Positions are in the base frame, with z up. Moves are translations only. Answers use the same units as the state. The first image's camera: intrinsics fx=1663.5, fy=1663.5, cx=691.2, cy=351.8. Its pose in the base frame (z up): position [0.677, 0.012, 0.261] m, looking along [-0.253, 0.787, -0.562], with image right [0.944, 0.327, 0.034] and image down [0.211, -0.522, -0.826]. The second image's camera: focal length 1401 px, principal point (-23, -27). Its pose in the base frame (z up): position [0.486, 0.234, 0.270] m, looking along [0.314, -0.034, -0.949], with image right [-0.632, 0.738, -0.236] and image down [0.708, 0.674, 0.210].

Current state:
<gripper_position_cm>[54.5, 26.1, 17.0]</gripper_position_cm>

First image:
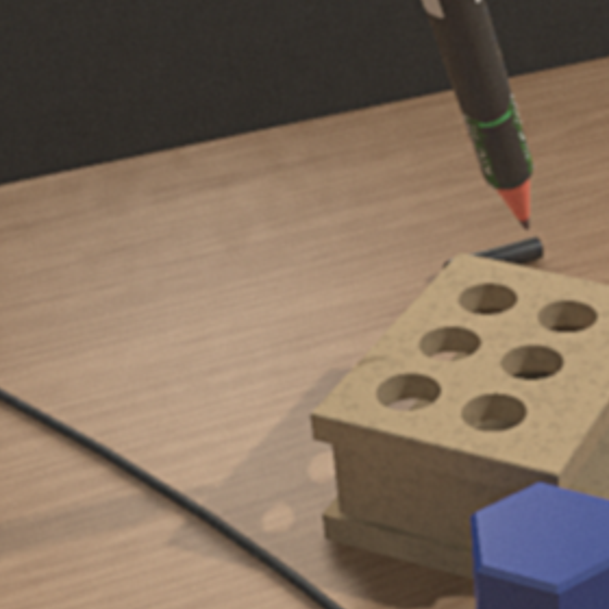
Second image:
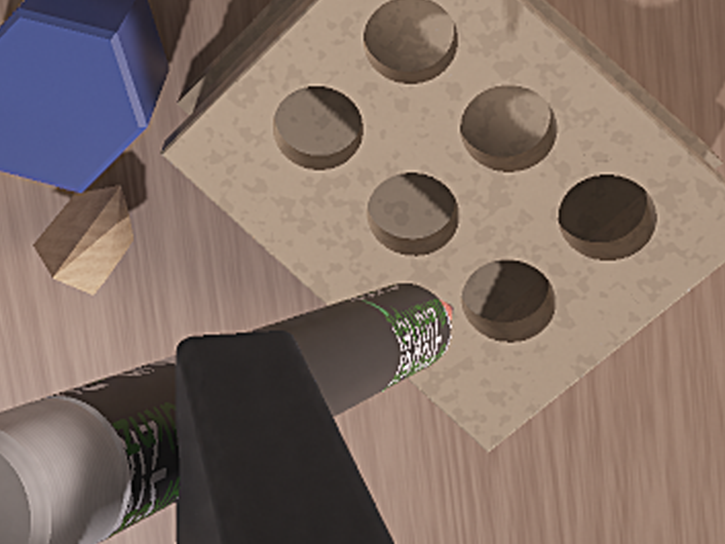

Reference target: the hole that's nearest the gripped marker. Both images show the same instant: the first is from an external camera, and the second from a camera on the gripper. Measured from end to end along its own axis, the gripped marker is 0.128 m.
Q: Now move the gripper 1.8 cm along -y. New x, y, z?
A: [54.5, 24.3, 17.0]
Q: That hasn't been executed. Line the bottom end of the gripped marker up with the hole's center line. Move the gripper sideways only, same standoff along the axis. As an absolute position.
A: [54.7, 25.8, 17.0]
